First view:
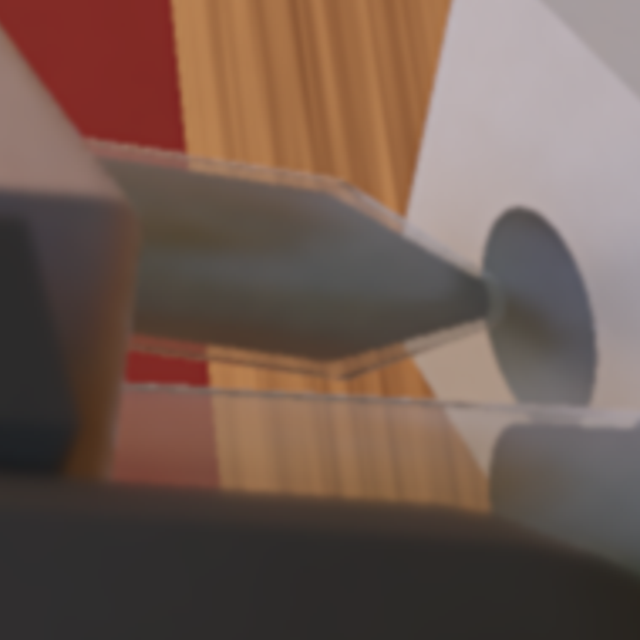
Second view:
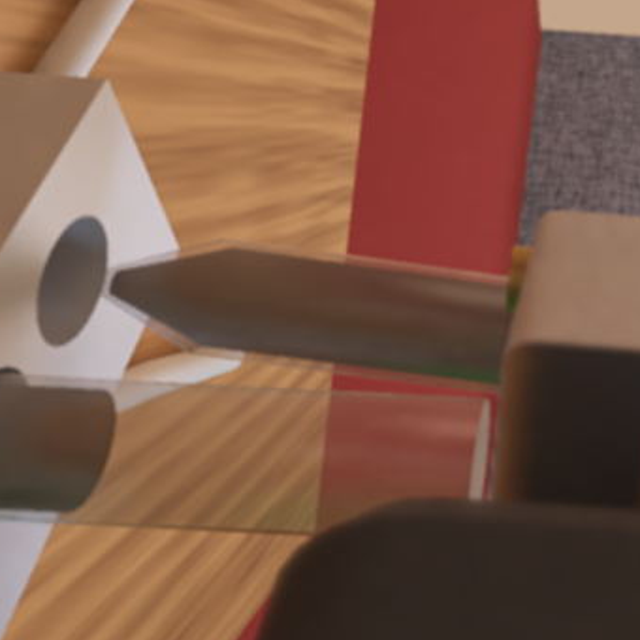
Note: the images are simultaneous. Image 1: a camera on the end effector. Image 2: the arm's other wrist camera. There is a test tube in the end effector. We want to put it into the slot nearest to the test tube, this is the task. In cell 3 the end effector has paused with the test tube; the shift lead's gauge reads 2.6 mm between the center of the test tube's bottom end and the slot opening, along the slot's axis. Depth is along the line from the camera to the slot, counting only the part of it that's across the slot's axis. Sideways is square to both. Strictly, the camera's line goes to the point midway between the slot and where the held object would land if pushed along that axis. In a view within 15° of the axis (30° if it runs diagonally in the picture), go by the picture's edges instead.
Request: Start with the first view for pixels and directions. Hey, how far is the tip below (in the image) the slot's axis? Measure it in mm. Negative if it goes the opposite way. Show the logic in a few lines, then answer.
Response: Tip at (490, 300), slot at (535, 316)
Gap along the axis ≈ 2.6 mm
Pushed straight in, it lands at (534, 302)
Its miss has a component of 13.3 px toward the top of the picture
Scale that way ≈ 19.29 px/mm
Offset = 13.3 / 19.29 = 0.7 mm
Answer: -0.7

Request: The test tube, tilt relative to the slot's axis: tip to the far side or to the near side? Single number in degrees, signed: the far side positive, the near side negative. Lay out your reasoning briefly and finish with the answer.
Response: Tip at (490, 300)
20 mm back along its center line: (165, 251)
If it were straight, that would be at (154, 282)
The difference has a component of 10.8 px to the near side
At about 6.06 px/mm, that's 10.8 / 6.06 = 1.8 mm
Its tail end leans asin(1.8 / 20) = 5° that way, so its tip points to the far side
Answer: 5
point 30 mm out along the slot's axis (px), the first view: (29, 288)
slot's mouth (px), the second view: (74, 279)
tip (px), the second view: (106, 281)
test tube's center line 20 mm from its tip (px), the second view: (319, 309)
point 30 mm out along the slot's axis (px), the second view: (394, 297)
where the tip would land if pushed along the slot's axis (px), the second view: (78, 279)

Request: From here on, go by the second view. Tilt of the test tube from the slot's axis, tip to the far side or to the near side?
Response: near side
